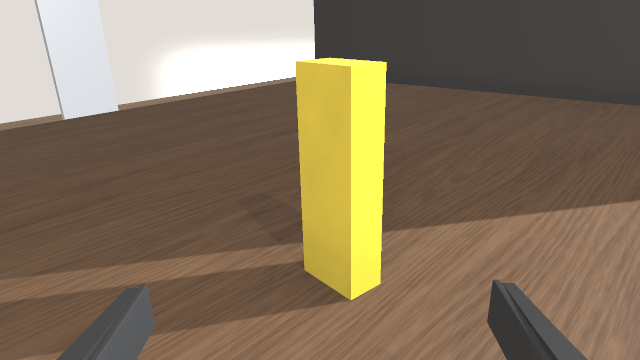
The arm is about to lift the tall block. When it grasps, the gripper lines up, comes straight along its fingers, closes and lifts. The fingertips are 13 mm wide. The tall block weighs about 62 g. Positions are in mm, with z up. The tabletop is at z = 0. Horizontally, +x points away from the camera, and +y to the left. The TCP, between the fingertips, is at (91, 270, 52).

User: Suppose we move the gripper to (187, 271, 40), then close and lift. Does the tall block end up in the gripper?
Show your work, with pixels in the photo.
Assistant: Open fingertips: (227, 199) and (410, 196)
Their height above the table: 40 mm
Way in: clear.
The fingers overlap it by 25 mm from their tips.
Width at the pads: 31 mm
Once gripped, the pads press on it head-on.
Weight: about 62 g
Center of mass: (340, 179)
The pads can hold that.
Answer: Yes.

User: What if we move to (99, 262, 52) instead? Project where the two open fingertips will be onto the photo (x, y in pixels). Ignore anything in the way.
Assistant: (190, 285) and (506, 281)
